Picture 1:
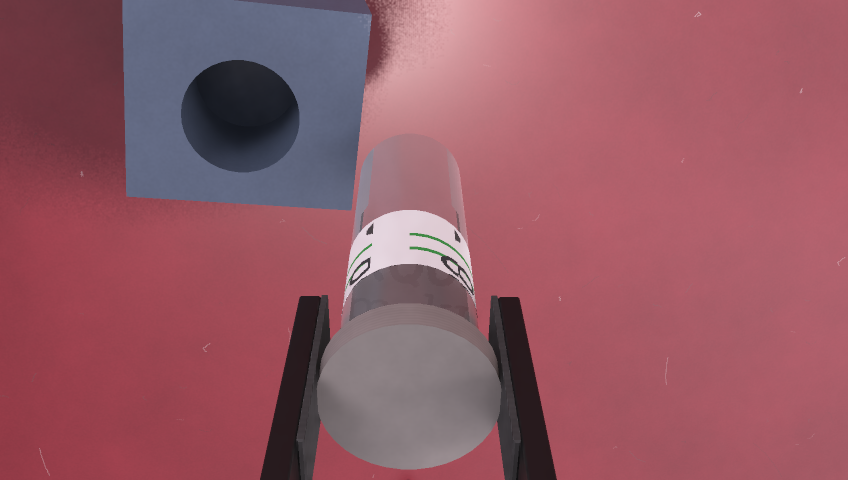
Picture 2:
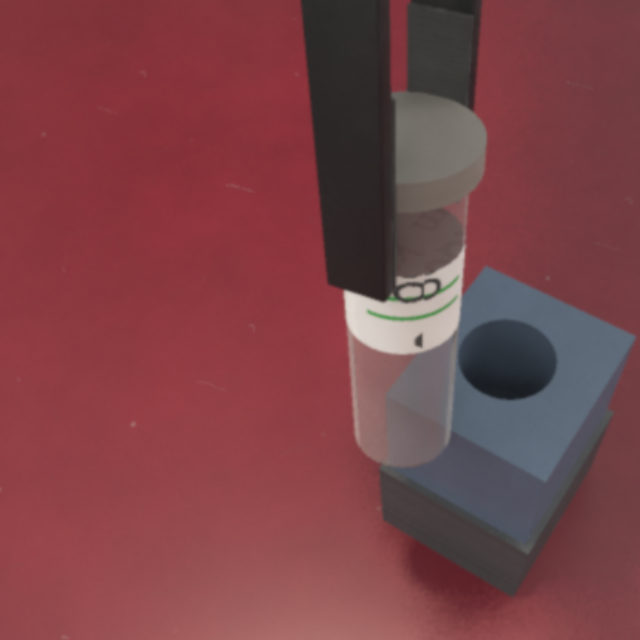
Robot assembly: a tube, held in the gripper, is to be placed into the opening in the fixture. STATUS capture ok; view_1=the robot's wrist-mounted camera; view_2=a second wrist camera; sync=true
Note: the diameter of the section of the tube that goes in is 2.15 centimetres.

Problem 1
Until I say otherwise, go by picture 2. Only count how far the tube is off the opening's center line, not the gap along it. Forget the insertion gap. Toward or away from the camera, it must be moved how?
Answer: Away from the camera
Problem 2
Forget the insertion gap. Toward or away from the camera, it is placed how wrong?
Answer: Too much toward the camera
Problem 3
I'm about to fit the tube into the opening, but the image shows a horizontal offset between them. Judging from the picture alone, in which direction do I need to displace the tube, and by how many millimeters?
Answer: Right, 23.1 mm.
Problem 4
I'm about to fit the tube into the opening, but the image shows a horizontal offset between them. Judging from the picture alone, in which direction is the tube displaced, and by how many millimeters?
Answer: Left, 23.1 mm.
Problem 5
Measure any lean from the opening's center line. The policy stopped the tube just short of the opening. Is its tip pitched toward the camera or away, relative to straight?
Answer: Its tip is pitched toward the camera.
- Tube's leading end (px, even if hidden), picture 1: (410, 178)
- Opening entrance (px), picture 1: (241, 117)
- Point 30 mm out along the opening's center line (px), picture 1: (232, 167)
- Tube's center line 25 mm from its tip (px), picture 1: (409, 234)
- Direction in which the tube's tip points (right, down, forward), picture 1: [0.00, -0.49, 0.87]
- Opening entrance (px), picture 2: (507, 358)
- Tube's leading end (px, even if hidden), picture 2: (402, 431)
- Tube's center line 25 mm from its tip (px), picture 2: (402, 354)
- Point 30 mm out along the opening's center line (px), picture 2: (521, 278)
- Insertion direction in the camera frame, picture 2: [0.01, 0.51, 0.86]
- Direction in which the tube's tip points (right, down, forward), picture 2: [0.00, 0.63, 0.78]
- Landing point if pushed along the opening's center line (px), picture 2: (403, 451)
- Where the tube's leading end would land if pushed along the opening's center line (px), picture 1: (404, 163)
